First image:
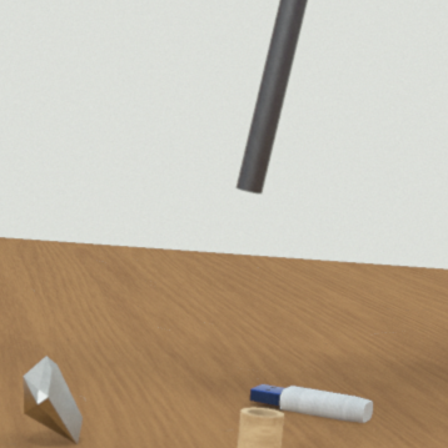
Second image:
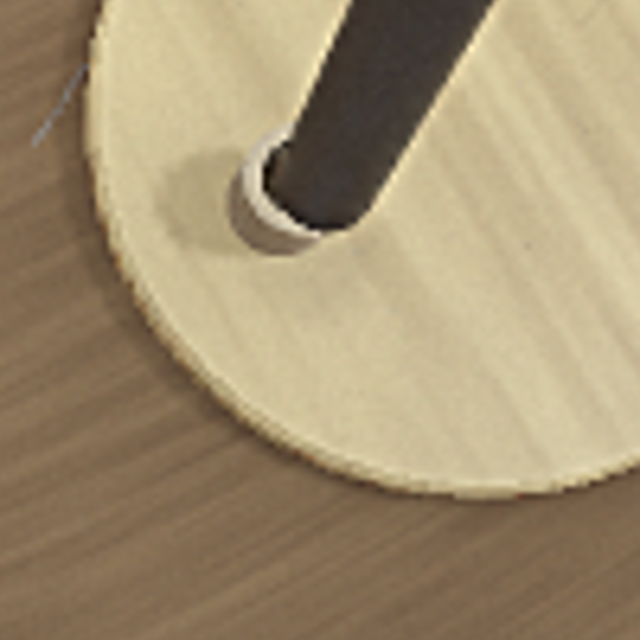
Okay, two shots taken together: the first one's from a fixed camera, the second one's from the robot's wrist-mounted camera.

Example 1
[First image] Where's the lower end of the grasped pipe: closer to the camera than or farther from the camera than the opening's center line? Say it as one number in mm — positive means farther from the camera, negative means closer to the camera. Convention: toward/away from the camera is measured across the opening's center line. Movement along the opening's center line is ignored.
9.8
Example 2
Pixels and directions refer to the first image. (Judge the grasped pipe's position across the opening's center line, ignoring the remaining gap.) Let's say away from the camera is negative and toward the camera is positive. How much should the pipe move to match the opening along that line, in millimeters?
+9.8 mm
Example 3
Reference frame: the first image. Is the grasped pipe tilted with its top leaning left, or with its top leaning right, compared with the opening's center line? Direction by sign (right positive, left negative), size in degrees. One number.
8
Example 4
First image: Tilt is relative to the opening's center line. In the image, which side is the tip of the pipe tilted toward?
Left
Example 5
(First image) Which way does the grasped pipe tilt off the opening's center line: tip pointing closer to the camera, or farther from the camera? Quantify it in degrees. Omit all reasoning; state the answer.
Farther, 4°
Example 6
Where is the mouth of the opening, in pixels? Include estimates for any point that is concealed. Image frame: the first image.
x=262, y=412
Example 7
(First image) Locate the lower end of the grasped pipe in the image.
x=248, y=190
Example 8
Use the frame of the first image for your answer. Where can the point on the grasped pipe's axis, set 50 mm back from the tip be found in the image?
x=291, y=10
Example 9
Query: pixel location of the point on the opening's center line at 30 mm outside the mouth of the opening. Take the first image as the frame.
x=272, y=302
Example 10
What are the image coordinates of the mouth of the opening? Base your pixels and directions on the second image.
x=301, y=177
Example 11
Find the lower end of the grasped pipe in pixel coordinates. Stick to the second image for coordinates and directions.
x=324, y=184
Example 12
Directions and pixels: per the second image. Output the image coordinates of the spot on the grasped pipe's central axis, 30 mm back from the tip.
x=411, y=18
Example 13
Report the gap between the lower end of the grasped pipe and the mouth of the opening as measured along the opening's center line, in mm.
58.7 mm
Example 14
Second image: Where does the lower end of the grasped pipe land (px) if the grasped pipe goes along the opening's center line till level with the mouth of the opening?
x=234, y=288
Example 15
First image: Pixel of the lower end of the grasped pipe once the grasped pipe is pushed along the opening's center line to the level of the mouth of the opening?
x=229, y=401
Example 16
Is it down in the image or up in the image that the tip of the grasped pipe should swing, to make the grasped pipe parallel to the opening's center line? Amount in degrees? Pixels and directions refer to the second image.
Up, 9°
